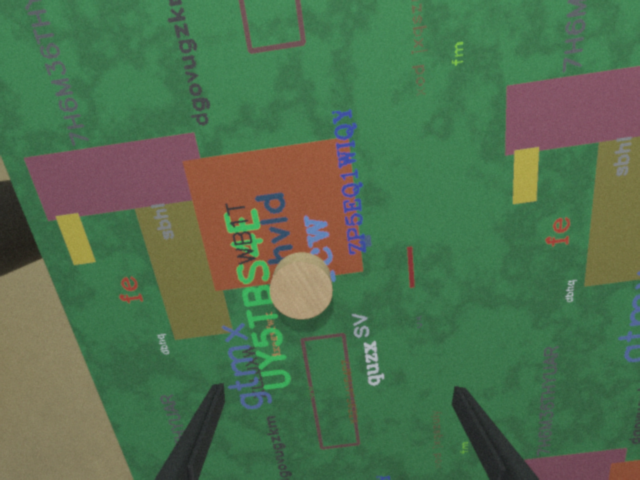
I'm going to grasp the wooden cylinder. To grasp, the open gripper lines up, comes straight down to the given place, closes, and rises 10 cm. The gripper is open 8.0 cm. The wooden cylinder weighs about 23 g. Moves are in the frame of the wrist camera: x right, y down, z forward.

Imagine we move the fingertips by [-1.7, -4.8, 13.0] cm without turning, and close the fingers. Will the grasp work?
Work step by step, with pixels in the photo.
Open fingertips: [252, 246] and [360, 249]
Their height above the table: 1.7 cm
Way in: clear.
Between the pads: nothing. They close 0.5 cm to the side of it.
Answer: No.

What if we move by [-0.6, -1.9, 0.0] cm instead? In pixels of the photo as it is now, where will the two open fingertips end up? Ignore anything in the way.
[206, 336] and [434, 339]

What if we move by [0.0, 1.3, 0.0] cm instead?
[224, 428] and [452, 430]

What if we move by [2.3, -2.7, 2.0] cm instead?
[294, 304] and [488, 307]

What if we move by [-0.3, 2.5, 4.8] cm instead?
[246, 398] and [408, 400]

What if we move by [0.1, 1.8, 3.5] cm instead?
[249, 396] and [424, 398]

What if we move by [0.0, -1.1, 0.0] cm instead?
[224, 360] and [452, 363]

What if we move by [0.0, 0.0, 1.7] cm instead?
[237, 372] and [435, 375]
